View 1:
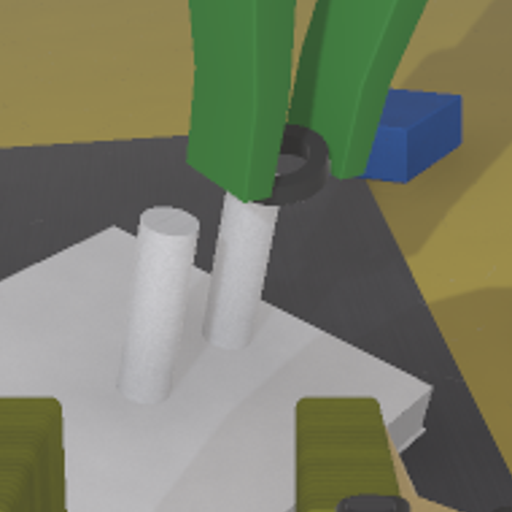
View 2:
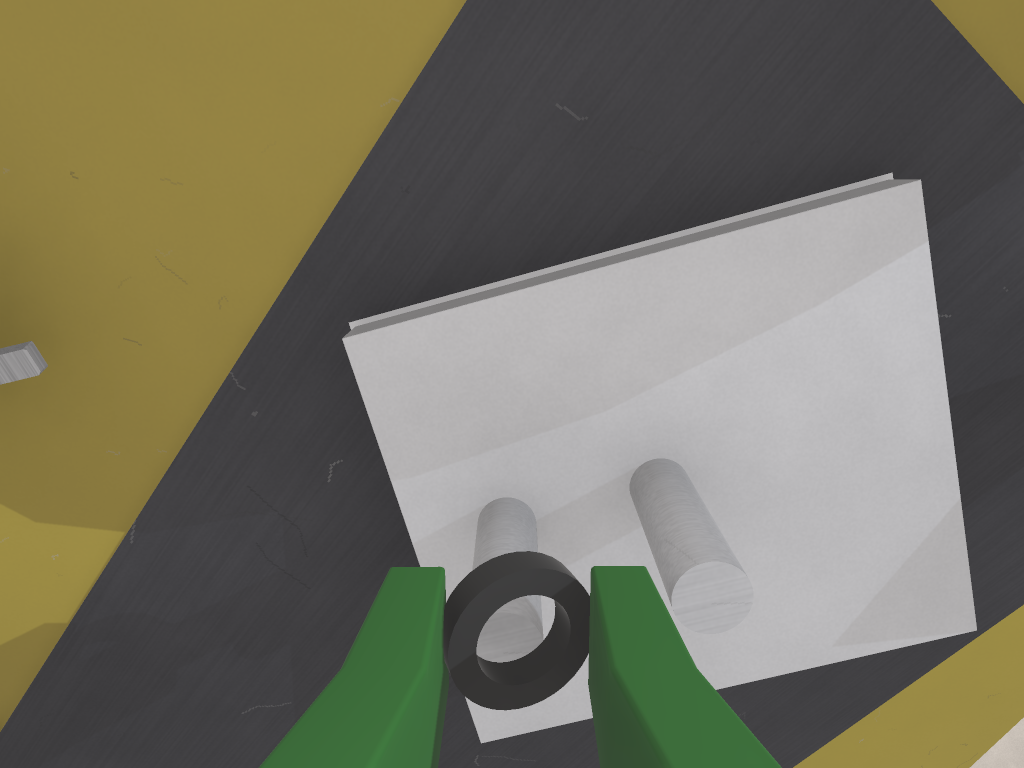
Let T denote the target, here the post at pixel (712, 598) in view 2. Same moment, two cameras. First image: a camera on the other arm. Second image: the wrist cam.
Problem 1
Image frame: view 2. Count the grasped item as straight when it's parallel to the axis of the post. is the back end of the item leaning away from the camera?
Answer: yes
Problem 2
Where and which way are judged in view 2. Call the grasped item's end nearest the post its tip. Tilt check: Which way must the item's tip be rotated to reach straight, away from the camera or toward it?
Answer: The tip must be rotated 5° away from the camera.
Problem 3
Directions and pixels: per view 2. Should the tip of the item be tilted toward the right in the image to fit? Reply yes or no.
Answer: yes
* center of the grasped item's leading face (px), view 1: (280, 174)
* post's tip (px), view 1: (170, 221)
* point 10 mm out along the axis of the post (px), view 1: (176, 181)
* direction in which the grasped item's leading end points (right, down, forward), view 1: [0.10, 0.68, 0.72]
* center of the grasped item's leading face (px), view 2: (511, 619)
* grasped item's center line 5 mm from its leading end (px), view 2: (522, 638)
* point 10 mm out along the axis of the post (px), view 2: (729, 635)
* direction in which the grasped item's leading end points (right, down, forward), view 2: [-0.35, -0.25, 0.90]
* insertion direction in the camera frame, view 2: [0.00, -0.26, 0.96]
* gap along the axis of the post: 5 mm
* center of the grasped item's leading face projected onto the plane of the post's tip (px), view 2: (511, 600)
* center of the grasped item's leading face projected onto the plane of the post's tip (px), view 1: (276, 194)
